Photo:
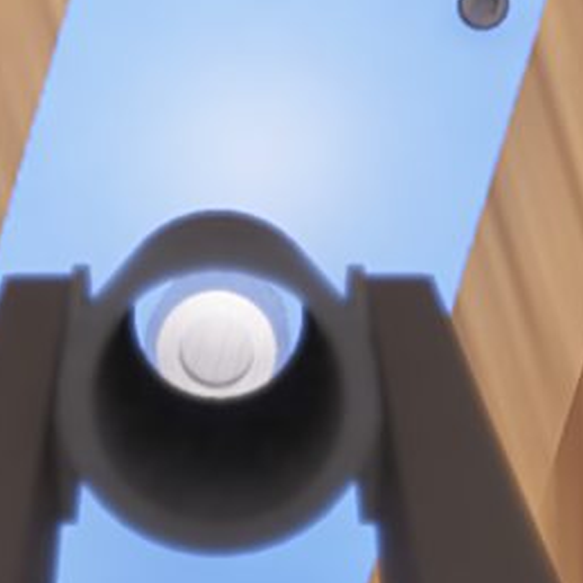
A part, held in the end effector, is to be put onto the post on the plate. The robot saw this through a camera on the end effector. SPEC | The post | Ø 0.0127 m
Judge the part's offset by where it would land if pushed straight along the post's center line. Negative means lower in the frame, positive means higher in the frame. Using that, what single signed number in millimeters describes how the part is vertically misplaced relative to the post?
+4.1 mm

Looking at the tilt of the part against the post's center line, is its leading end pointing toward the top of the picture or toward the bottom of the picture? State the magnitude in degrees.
0.1 deg down

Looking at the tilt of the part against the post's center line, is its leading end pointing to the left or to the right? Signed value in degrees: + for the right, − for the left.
-1.2

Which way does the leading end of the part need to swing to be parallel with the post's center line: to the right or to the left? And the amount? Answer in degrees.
1.2 deg right

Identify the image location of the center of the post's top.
(216, 351)

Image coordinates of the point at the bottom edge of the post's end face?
(216, 410)

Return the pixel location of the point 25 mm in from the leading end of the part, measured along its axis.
(218, 346)

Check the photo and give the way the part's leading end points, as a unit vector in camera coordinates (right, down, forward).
[0.00, -0.04, 1.00]

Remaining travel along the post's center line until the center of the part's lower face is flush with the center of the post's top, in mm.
Hard to tell from nearly end-on: about 0 to 14 mm. A look from the side would settle it.

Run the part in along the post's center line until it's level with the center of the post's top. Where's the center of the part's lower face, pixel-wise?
(221, 302)

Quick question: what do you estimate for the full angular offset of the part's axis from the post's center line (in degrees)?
1.2
